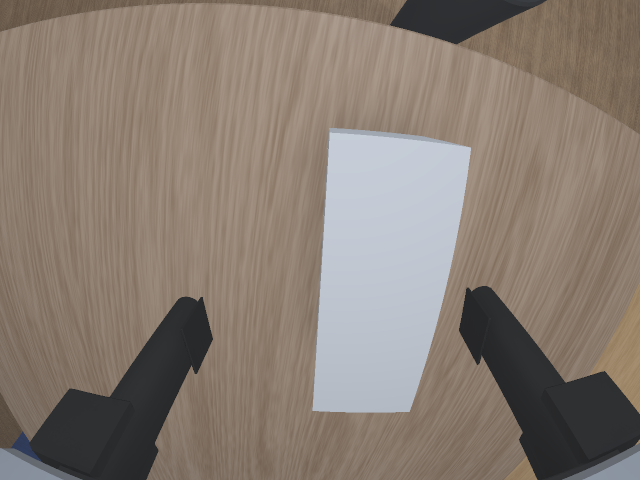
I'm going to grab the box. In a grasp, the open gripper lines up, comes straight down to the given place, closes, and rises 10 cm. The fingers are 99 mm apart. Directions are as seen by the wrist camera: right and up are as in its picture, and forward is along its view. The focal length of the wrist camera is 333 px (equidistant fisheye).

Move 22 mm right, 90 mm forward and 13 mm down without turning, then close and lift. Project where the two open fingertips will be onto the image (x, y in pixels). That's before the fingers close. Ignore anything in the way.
(287, 306) and (436, 300)

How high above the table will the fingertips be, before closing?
67 mm

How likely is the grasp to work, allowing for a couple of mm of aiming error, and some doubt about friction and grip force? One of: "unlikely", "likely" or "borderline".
likely
